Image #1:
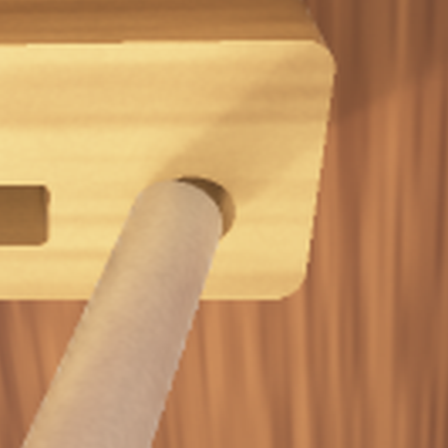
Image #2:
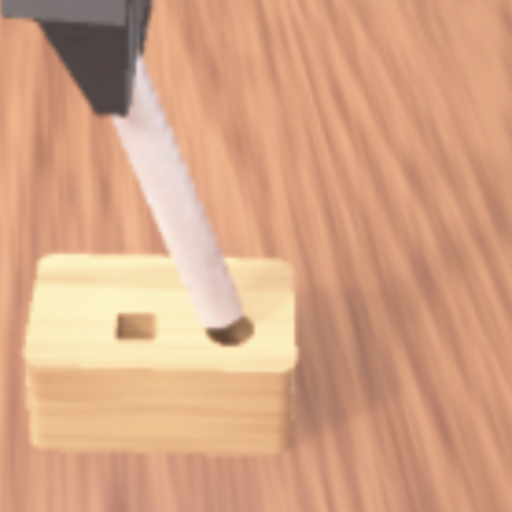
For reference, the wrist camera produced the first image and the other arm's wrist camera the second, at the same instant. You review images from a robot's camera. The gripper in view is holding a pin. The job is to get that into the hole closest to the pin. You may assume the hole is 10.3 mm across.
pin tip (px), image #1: [176, 219]
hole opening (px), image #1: [187, 215]
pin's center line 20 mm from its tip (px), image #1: [134, 326]
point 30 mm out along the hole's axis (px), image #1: [238, 417]
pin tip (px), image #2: [221, 312]
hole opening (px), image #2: [229, 329]
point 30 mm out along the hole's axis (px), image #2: [233, 216]
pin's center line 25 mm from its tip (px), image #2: [181, 217]
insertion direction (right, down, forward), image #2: [-0.01, 0.79, 0.61]
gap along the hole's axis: 3.0 mm
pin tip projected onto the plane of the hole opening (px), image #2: [221, 323]
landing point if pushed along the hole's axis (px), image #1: [172, 203]
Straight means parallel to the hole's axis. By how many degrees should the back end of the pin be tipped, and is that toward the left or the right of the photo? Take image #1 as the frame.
17.8°, toward the right.
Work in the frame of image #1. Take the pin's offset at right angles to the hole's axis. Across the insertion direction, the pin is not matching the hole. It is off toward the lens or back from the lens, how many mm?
Toward the lens, 2.0 mm.
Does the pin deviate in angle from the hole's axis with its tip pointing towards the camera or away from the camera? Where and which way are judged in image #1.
away
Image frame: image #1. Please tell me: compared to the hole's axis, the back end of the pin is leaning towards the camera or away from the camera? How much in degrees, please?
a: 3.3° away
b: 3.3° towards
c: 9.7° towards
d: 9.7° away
c
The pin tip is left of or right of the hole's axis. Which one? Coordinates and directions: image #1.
left
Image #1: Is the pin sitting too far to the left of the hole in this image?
Yes
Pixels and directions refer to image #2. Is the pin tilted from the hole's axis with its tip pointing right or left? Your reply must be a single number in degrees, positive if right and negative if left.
+19.7
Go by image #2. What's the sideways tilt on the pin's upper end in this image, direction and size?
Left, 19.7°
